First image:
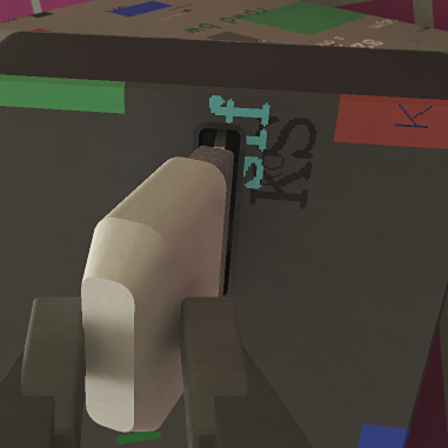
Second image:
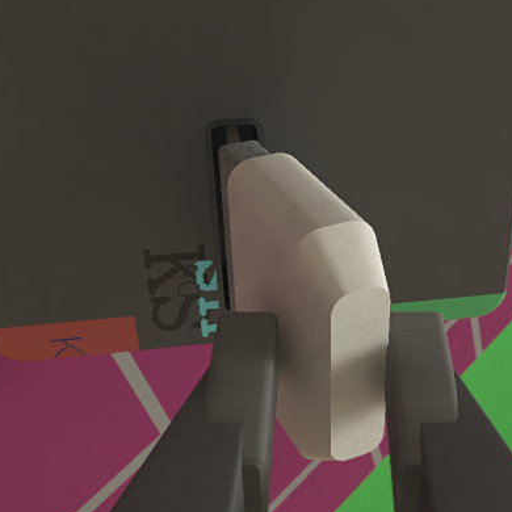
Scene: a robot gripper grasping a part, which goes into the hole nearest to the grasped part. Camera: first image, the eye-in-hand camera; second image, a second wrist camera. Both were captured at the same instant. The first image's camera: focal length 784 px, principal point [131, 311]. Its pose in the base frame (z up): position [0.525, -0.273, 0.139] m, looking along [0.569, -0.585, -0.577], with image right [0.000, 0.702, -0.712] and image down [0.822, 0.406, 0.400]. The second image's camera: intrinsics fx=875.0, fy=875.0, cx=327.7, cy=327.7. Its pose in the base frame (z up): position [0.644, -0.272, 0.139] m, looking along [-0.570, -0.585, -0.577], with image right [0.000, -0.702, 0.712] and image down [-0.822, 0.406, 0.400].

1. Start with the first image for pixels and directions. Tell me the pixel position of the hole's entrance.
[214, 217]
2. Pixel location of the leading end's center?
[211, 235]
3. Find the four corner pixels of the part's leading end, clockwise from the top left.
[199, 143], [234, 150], [221, 316], [190, 308]
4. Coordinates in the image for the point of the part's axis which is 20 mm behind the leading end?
[157, 300]
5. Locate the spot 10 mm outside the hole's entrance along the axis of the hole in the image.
[208, 248]
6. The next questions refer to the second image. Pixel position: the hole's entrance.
[240, 223]
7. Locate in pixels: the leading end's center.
[243, 240]
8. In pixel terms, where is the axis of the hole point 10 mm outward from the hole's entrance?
[246, 258]
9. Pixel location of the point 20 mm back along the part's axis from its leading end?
[304, 313]
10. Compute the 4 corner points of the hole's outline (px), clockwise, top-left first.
[210, 126], [257, 123], [265, 308], [225, 312]
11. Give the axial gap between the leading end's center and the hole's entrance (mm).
5.6
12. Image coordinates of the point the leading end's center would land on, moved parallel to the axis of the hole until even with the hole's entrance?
[240, 222]
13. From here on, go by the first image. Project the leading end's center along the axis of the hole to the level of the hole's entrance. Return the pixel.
[214, 218]
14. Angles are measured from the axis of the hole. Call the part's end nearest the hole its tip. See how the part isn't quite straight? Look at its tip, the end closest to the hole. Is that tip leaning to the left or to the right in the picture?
Right
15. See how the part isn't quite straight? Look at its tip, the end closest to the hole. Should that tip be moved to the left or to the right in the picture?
Left
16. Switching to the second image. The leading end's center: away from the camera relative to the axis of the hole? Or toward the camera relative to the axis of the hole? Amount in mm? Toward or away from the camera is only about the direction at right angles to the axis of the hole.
0.2 mm toward
